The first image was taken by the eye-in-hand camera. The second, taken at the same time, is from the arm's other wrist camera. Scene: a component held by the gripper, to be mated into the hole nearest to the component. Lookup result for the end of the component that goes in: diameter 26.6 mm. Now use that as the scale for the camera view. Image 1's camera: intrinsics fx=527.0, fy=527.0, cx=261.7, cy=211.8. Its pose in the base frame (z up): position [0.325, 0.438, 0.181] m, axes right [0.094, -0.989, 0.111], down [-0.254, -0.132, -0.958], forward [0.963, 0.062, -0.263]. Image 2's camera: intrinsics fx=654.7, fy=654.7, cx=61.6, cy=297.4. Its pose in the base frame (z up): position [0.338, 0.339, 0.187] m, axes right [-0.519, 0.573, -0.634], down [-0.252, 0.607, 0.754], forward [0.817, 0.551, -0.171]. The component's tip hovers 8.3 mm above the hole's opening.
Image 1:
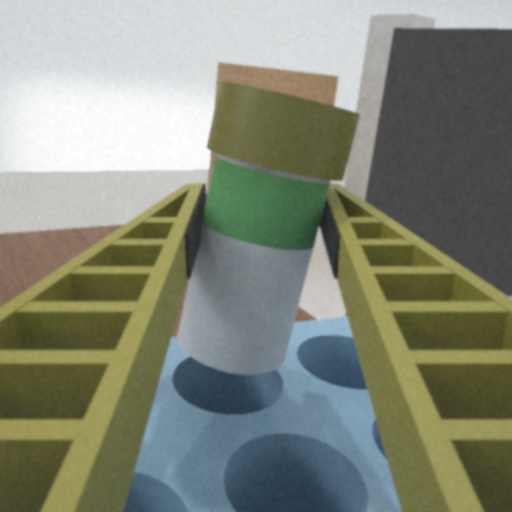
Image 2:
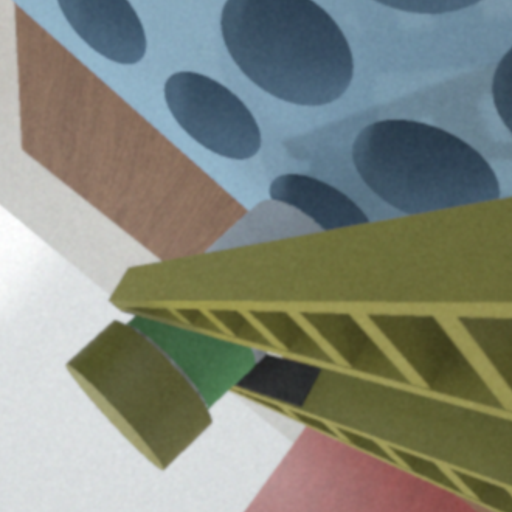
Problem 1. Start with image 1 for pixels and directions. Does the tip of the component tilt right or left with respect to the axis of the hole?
left
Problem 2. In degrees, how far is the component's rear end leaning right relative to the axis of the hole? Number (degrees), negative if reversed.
7
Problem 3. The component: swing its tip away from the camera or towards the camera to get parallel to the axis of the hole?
away
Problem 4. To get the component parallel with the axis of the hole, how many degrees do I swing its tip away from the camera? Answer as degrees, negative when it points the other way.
5
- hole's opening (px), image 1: (228, 379)
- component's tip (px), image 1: (230, 349)
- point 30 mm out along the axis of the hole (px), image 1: (240, 266)
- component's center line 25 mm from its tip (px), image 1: (253, 251)
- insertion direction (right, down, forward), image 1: [-0.11, 0.96, 0.26]
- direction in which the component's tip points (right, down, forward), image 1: [-0.23, 0.96, 0.18]
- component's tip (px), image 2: (299, 240)
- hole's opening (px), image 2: (319, 214)
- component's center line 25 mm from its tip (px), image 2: (225, 310)
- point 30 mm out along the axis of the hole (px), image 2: (245, 309)
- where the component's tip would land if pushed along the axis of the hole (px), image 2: (319, 215)
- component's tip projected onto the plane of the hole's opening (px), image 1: (227, 378)
